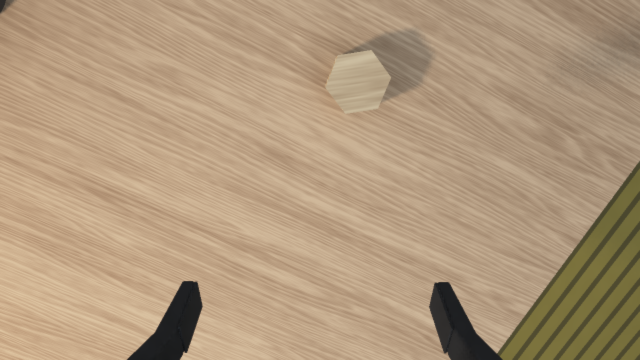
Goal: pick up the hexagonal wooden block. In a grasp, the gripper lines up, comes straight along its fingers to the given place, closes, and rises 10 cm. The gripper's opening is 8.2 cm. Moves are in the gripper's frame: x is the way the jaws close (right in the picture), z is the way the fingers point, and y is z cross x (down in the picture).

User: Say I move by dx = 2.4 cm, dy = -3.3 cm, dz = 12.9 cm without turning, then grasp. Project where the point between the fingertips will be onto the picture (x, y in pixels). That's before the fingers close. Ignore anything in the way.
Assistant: [357, 93]

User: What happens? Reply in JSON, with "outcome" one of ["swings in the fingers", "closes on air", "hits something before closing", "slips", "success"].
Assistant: {"outcome": "success"}

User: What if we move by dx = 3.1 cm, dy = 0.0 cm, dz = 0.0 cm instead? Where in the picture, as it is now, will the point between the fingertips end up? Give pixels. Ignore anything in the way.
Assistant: [404, 293]

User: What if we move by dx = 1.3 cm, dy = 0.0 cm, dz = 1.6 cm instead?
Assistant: [348, 262]
